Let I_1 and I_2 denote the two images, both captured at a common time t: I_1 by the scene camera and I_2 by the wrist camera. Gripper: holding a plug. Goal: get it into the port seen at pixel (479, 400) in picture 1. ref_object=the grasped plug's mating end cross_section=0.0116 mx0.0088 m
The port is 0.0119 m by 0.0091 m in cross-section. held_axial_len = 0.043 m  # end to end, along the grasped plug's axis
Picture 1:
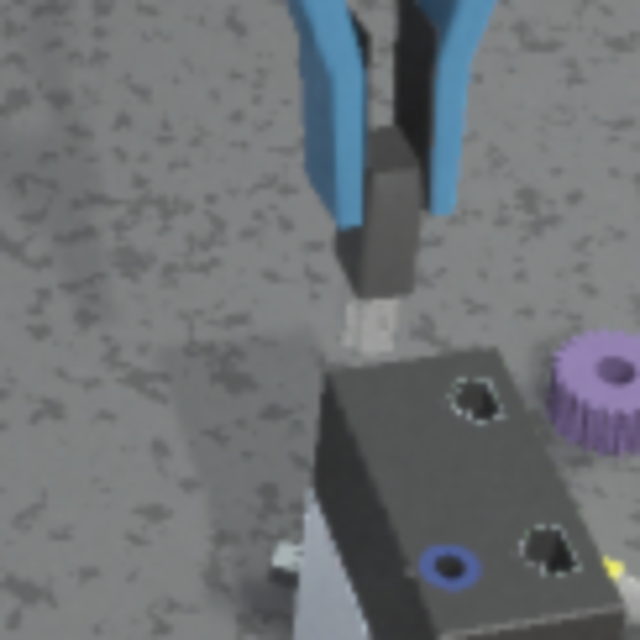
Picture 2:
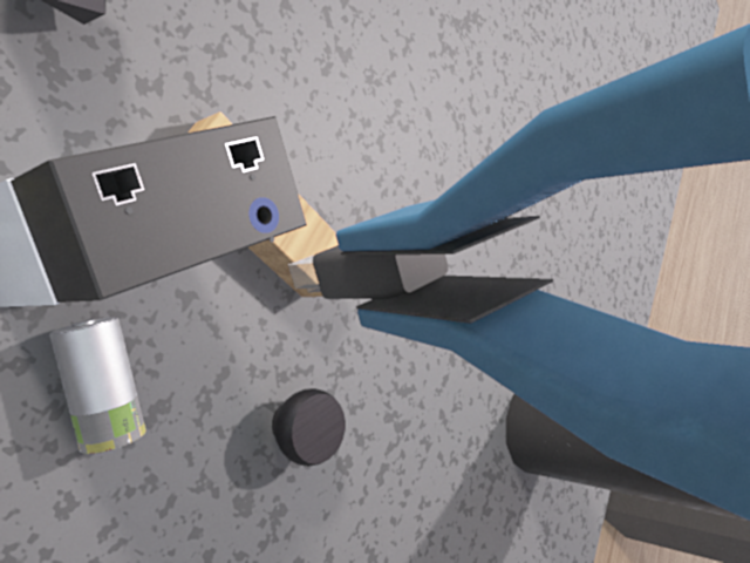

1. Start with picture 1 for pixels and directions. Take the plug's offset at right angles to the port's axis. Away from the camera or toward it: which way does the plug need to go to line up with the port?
away
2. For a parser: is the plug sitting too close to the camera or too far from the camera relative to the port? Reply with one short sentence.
It is too close to the camera.
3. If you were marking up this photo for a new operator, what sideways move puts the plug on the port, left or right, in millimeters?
Right, 24 mm
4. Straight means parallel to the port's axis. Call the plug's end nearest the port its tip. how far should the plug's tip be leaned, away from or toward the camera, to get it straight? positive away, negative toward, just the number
+4°
